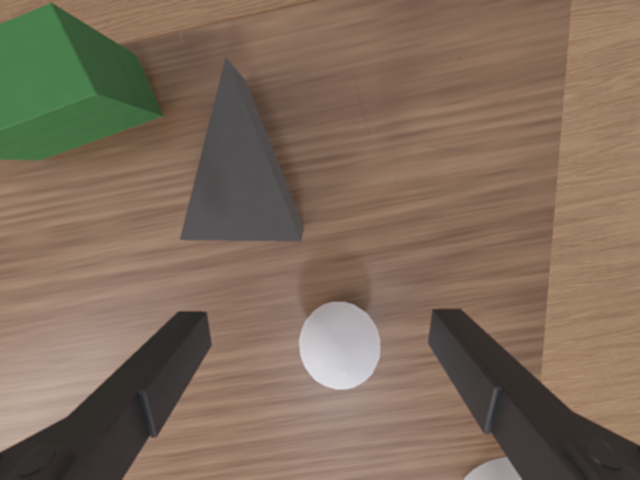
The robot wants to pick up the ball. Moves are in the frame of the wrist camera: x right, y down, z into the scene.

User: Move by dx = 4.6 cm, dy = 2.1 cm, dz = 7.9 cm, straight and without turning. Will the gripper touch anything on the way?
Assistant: Yes.

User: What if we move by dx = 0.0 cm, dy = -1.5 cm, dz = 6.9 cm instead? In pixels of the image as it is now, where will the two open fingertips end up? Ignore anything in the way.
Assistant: [255, 269] and [384, 268]

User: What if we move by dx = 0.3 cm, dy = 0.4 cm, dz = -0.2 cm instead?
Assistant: [214, 341] and [438, 339]
